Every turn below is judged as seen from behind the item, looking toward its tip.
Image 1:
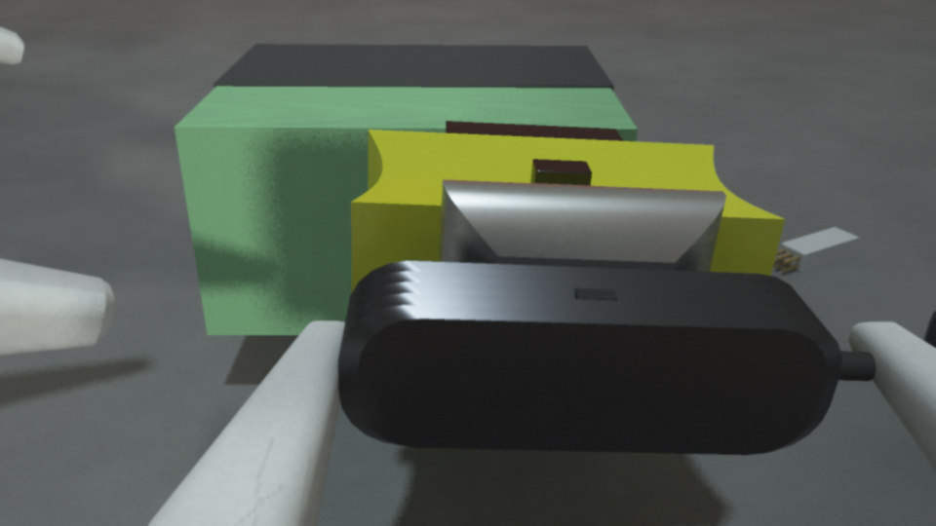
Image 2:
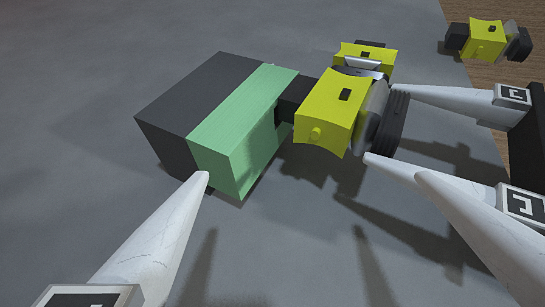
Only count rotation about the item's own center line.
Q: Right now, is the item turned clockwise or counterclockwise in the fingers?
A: clockwise
